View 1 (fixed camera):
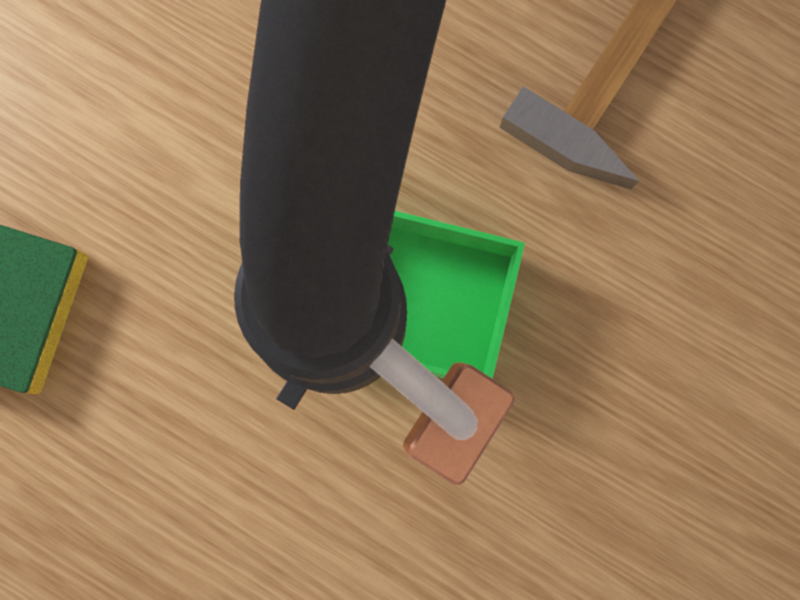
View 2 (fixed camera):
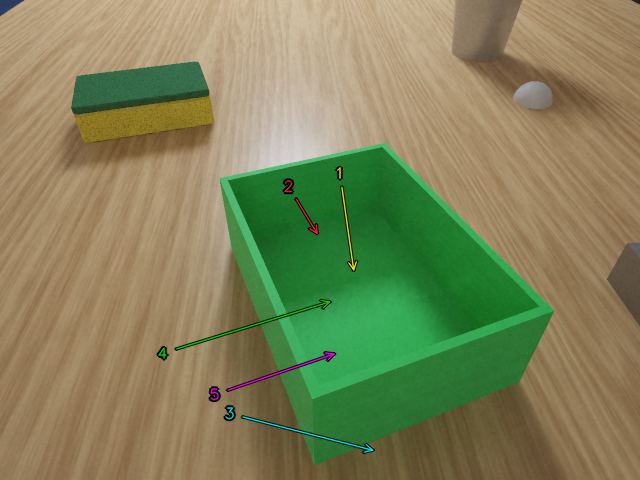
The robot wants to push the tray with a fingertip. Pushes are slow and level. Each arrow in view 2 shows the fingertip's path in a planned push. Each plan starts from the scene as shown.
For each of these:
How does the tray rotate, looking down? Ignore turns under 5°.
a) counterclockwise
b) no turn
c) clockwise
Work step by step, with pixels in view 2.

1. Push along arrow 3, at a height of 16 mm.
Center of mass: [356, 280]
Path: [242, 416] to [372, 450]
Looking along the push, its line passes 85 mm right of the center of mass.
Pushing on the right turns it counterclockwise.
Answer: a

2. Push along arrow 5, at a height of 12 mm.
Center of mass: [356, 280]
Path: [227, 390] to [333, 354]
Looking along the push, its line passes 33 mm right of the center of mass.
Pushing on the right turns it counterclockwise.
Answer: a
